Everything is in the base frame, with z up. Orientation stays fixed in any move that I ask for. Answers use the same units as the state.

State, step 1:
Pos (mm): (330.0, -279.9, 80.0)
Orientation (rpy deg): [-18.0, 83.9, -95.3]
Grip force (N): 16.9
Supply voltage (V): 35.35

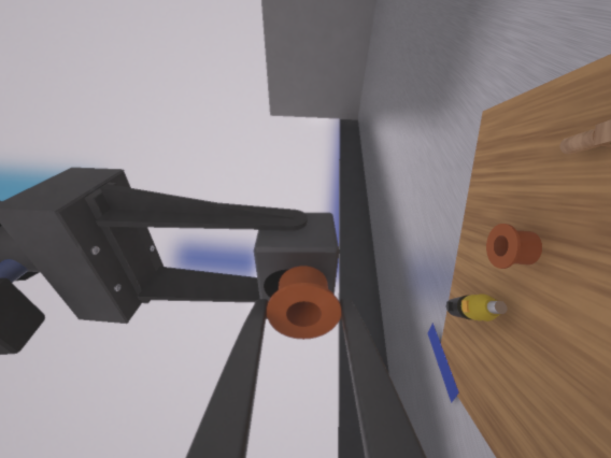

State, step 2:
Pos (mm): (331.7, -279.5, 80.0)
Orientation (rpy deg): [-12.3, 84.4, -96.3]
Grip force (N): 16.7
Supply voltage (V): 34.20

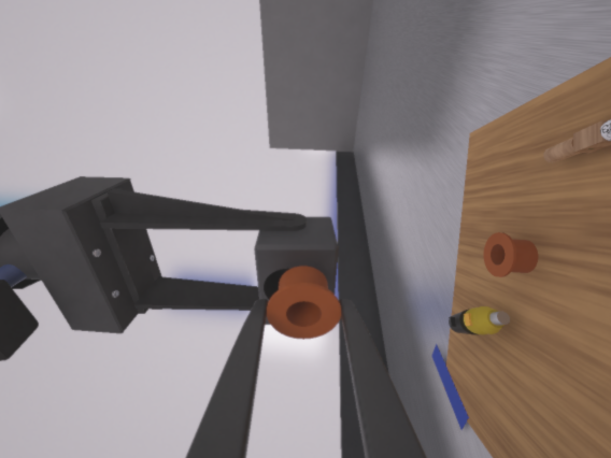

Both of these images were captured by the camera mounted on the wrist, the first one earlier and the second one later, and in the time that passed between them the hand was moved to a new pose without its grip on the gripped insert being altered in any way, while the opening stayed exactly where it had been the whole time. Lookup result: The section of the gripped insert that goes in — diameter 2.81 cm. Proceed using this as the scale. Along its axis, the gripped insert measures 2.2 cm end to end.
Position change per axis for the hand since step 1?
(1.7, 0.4, 0.0)
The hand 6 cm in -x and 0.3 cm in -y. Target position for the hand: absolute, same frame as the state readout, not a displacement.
(271.7, -282.5, 80.0)
